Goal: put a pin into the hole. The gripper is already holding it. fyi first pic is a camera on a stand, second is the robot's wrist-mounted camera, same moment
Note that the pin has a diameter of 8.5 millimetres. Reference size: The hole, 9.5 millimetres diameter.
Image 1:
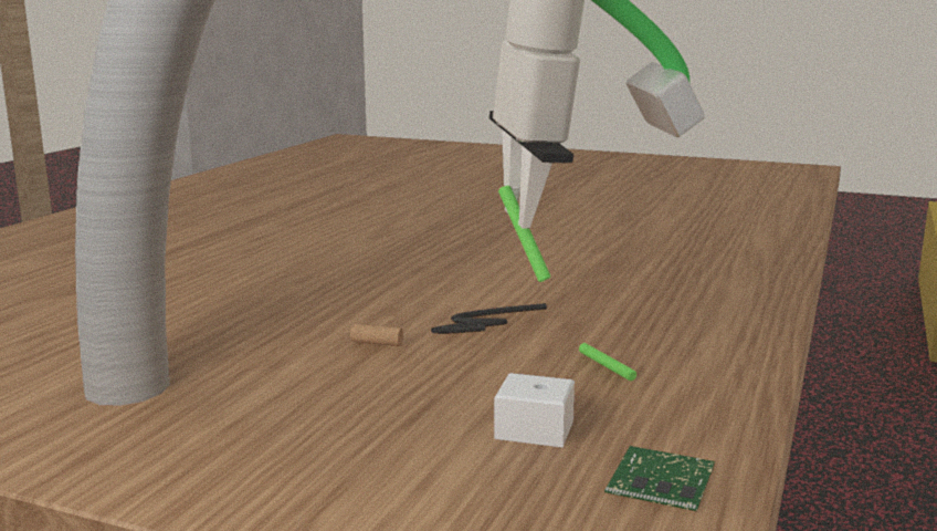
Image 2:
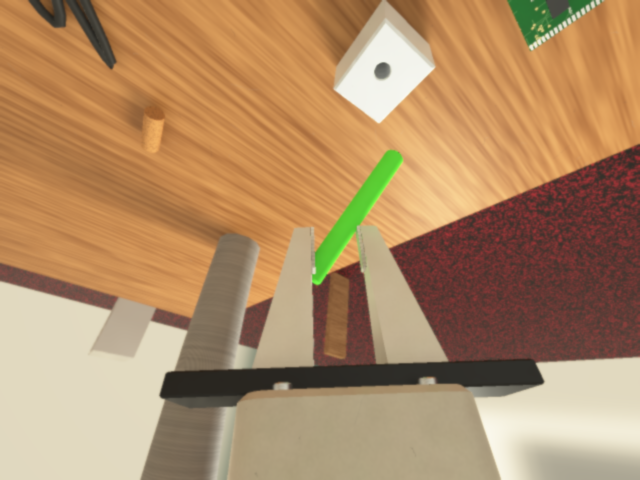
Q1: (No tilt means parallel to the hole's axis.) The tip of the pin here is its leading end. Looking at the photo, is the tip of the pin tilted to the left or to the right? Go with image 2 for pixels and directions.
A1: To the right.

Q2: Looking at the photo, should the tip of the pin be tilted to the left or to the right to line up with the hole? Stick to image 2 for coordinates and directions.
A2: To the left.

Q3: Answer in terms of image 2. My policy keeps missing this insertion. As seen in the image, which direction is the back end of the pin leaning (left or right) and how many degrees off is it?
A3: Left, 32 degrees

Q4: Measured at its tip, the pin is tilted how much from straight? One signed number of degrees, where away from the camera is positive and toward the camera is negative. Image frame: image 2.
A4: -8°

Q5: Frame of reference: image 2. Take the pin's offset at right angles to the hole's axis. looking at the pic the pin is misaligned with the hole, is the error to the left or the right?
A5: to the right

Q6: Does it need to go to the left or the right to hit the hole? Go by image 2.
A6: left

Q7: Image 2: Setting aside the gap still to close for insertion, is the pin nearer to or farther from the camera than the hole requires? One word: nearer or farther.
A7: farther

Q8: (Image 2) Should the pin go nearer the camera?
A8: Yes

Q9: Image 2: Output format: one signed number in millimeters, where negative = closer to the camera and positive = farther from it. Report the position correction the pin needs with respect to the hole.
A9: -1.3
